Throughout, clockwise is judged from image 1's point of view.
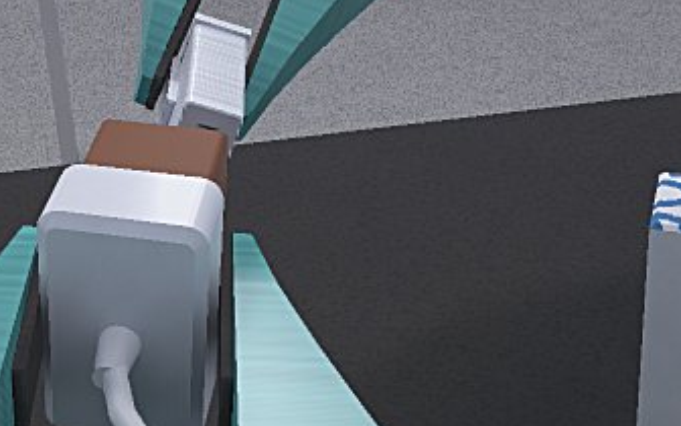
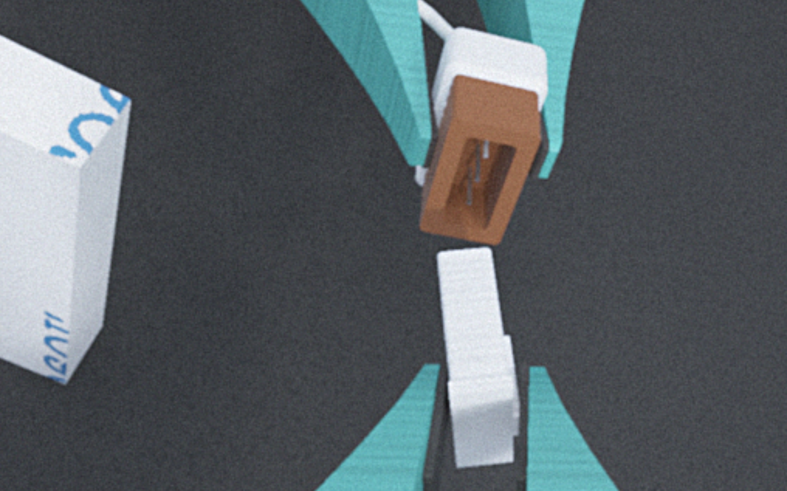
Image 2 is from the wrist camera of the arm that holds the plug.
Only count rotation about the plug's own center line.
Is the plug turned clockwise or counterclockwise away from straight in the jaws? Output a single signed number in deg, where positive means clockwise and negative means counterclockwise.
-0.2
